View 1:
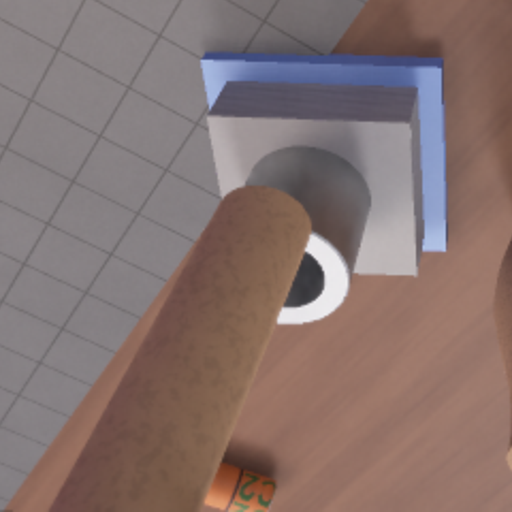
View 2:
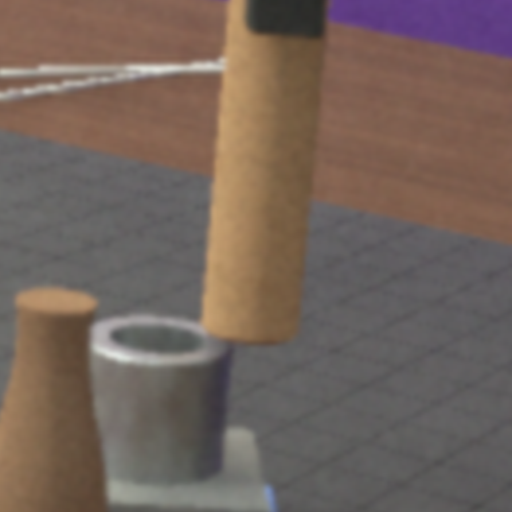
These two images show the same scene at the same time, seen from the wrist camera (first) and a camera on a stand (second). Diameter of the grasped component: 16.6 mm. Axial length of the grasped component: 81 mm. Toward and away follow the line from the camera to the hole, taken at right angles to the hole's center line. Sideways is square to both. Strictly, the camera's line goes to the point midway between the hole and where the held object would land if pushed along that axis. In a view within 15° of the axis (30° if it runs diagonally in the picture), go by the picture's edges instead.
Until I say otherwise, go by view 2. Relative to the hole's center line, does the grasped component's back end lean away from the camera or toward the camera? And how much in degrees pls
2° away

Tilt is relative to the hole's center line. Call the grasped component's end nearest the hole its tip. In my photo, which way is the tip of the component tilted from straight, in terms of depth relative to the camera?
Toward the camera

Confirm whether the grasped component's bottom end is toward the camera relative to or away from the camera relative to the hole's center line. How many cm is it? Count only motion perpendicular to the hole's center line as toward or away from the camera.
0.16 cm away

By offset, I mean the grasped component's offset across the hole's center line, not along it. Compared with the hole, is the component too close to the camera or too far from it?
Too far
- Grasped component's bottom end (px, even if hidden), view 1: (266, 219)
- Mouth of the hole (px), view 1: (280, 275)
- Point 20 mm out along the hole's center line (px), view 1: (246, 367)
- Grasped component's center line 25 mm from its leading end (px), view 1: (211, 334)
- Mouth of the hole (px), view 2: (158, 338)
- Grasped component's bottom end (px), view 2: (249, 333)
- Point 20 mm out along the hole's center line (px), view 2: (167, 226)
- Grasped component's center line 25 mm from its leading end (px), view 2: (262, 191)
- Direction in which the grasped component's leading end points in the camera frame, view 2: [-0.08, 0.97, 0.23]
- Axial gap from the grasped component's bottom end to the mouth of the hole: 0.19 cm
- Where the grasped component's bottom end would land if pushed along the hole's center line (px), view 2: (248, 343)
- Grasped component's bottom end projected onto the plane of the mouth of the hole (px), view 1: (269, 211)
